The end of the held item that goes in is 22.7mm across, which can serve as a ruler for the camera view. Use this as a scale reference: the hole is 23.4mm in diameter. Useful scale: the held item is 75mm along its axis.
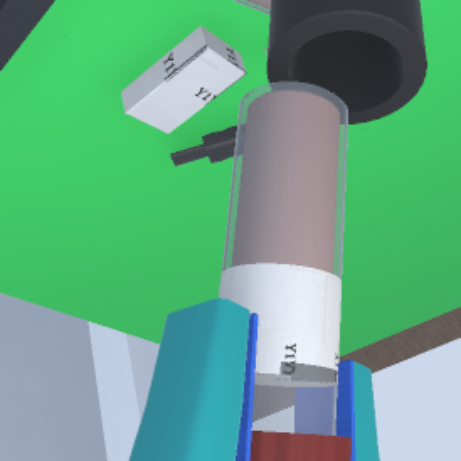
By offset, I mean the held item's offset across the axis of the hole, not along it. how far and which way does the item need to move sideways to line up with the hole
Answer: 10.7 mm right

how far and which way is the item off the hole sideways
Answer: 10.7 mm left

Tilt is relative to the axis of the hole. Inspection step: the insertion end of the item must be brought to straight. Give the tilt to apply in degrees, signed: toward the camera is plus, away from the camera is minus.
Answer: -11°

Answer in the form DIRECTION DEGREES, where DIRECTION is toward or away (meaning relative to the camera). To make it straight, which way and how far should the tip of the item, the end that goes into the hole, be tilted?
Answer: away 11

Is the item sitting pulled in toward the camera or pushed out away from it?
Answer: Pushed out away from the camera, 6.9 mm.

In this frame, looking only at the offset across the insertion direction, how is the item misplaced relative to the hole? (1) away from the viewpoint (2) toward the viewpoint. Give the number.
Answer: 1

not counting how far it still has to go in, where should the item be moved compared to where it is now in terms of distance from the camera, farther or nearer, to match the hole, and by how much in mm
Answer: nearer, 6.9 mm

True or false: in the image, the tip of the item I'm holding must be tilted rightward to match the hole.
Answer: False

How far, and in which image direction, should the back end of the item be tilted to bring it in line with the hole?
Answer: 3° to the right

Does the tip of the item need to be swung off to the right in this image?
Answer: No.
